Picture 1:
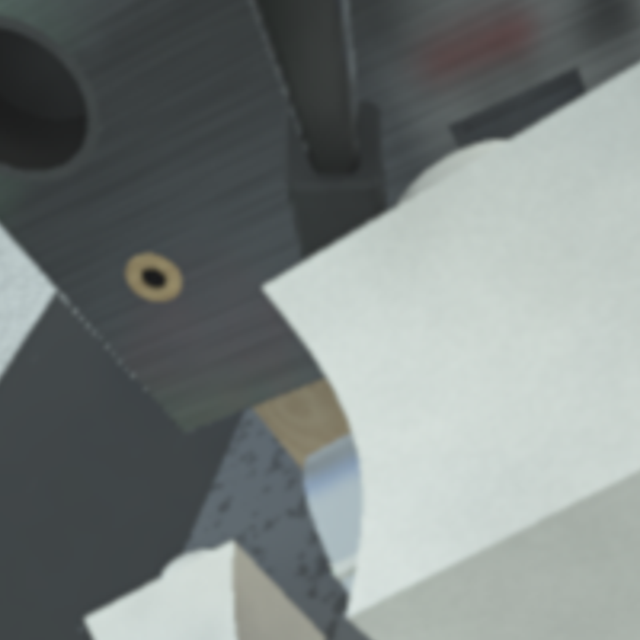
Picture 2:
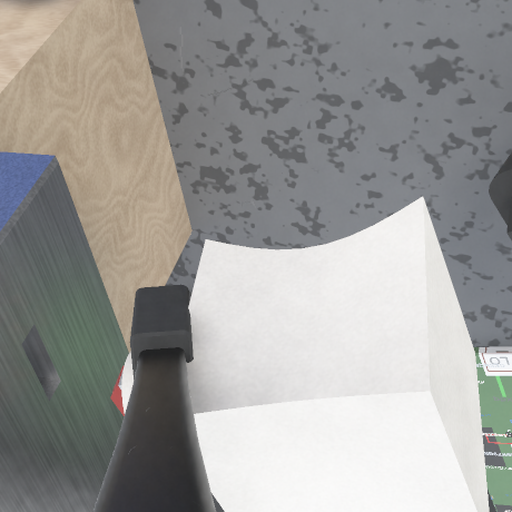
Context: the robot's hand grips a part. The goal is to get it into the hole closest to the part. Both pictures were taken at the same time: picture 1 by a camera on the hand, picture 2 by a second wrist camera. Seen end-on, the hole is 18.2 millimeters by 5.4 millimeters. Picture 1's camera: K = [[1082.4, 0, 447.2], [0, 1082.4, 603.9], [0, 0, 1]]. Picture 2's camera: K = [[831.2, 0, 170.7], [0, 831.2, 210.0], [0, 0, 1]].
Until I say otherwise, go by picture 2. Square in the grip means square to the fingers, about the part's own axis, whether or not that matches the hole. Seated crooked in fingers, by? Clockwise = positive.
-25.1°

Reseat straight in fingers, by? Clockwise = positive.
+25.1°

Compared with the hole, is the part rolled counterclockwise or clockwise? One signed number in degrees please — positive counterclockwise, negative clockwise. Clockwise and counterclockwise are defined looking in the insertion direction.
0.0

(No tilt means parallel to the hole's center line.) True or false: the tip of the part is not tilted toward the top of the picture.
True

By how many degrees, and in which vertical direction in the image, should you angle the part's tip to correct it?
15.0° up

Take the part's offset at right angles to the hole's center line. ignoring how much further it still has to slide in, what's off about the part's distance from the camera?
it's too far

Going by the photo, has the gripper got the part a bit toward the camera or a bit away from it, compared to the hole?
A bit away from the camera, 4 mm.

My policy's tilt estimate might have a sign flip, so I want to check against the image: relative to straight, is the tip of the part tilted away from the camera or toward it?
The tip is tilted away from the camera.

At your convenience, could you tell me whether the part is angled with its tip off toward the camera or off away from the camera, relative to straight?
Away
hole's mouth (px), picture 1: (519, 115)
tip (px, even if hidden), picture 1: (466, 194)
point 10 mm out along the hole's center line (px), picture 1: (520, 155)
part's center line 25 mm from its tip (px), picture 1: (526, 327)
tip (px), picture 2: (121, 406)
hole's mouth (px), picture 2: (42, 363)
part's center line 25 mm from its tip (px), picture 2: (237, 392)
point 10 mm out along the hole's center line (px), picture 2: (85, 371)
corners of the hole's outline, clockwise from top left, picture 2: (34, 323), (60, 380), (49, 401), (21, 344)
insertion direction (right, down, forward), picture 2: [-0.91, -0.08, 0.40]
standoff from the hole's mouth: 17 mm
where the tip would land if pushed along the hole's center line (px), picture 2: (47, 391)
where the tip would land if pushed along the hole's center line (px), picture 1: (467, 122)
